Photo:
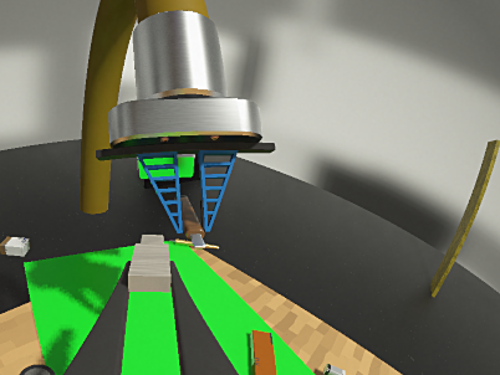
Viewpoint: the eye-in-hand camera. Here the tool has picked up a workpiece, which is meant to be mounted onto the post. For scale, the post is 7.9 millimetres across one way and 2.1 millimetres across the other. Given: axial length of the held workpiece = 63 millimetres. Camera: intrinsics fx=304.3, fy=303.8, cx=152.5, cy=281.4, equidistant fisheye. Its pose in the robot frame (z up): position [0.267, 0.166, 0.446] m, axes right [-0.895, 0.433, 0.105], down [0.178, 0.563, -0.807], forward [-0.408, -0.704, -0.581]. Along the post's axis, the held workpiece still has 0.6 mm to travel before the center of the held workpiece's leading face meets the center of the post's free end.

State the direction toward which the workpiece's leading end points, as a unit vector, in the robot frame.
[-0.46, -0.87, -0.18]

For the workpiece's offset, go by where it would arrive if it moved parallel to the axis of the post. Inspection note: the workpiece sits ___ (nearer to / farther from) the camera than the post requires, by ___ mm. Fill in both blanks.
Nearer to, 11.4 mm

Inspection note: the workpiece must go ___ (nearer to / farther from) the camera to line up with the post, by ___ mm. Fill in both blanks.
Farther from, 11.4 mm

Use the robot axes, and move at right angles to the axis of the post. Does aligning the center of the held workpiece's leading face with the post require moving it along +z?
No

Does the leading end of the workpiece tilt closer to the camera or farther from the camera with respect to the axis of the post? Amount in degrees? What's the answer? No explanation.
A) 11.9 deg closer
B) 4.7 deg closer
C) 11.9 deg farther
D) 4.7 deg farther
D

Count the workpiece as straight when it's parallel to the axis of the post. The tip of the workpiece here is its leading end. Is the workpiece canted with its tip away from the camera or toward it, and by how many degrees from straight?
Tip away from the camera, 4.7°

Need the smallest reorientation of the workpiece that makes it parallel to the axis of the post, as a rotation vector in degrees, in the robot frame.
[-4, 2, 2]

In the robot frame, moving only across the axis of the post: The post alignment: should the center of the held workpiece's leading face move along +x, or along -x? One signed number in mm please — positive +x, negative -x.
-27.4

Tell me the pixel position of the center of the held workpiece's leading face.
[152, 240]

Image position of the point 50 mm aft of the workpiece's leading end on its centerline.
[150, 272]

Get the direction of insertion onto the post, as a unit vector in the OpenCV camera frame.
[-0.01, -0.49, 0.87]

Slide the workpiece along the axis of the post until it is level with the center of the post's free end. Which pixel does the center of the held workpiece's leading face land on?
[152, 240]

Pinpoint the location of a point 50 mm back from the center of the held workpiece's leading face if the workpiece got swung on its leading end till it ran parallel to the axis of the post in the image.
[153, 279]
